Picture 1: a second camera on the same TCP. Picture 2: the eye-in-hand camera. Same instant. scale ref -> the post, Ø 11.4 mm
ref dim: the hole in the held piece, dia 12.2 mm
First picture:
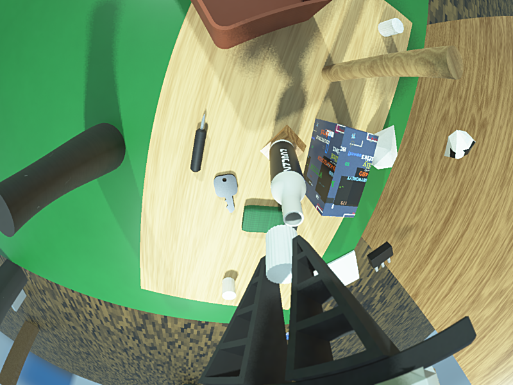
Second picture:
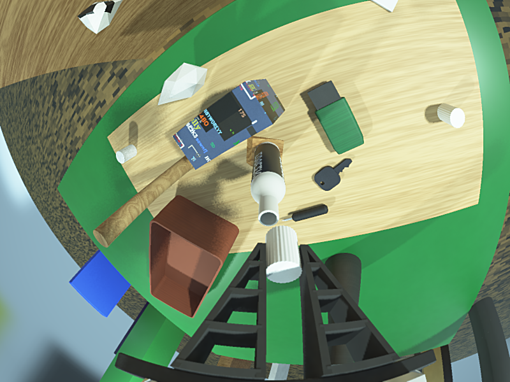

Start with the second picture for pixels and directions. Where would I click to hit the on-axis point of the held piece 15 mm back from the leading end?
(282, 259)

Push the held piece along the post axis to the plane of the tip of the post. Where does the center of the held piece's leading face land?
(280, 223)

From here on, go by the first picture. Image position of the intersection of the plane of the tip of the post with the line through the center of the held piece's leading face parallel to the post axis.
(280, 222)

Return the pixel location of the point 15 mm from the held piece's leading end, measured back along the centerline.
(283, 259)

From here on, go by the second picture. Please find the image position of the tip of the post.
(268, 218)

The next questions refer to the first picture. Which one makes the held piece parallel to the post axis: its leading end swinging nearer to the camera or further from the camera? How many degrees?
1° further

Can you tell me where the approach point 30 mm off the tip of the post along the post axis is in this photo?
(299, 263)

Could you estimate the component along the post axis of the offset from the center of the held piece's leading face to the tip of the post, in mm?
10.9

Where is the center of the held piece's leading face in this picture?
(281, 236)

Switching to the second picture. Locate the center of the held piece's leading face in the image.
(281, 237)

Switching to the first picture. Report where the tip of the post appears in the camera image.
(293, 219)

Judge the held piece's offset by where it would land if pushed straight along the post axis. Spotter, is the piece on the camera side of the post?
No

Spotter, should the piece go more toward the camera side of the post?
Yes
